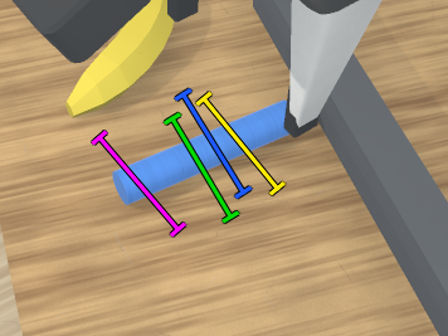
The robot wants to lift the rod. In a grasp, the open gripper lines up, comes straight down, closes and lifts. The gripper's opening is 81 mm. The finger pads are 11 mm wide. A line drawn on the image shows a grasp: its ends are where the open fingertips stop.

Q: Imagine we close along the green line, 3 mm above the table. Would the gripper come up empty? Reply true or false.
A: false
